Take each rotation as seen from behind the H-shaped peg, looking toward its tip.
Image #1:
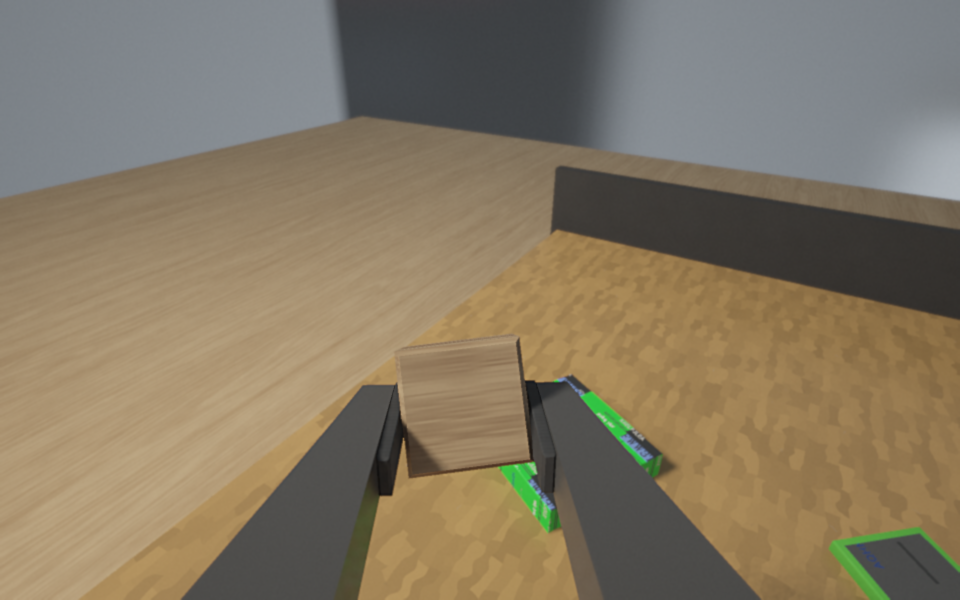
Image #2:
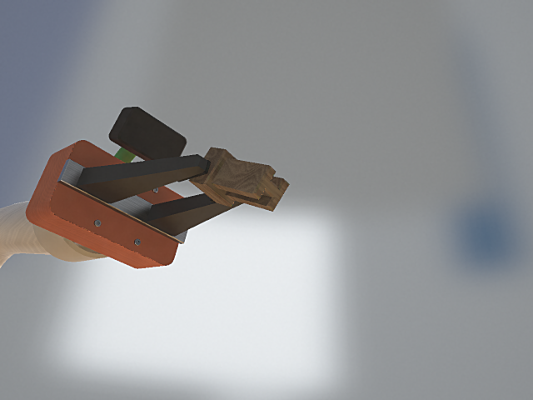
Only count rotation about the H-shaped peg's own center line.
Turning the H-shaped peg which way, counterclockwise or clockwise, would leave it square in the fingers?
Clockwise
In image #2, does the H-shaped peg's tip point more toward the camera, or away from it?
Toward
